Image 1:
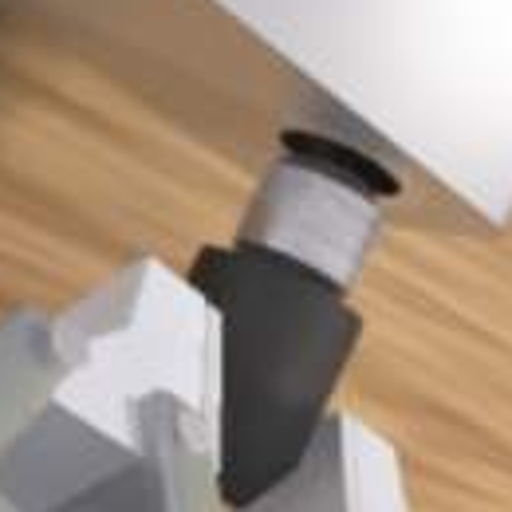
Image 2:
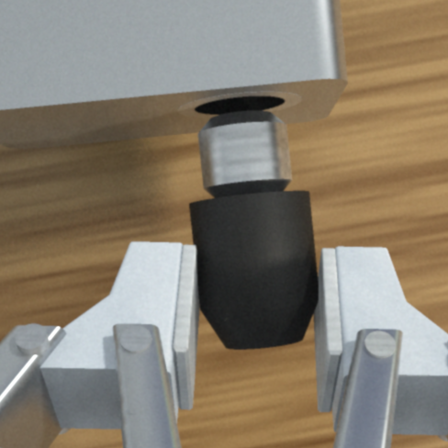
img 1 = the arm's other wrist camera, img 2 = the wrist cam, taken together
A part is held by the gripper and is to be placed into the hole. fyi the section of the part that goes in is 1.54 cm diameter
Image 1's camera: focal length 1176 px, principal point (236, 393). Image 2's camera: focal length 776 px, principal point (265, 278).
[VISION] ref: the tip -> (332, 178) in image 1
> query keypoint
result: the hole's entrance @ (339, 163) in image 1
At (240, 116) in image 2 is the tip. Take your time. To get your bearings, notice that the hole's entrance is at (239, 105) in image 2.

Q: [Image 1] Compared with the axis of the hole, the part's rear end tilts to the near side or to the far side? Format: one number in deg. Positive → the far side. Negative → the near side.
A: +0.2
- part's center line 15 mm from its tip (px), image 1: (278, 294)
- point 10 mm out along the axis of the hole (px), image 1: (303, 240)
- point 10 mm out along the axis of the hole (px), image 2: (245, 163)
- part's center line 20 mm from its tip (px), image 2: (252, 232)
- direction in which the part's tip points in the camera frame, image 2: [-0.10, -0.99, -0.04]
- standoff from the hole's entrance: 2 mm
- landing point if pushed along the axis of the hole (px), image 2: (239, 105)
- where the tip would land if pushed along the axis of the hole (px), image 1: (339, 163)
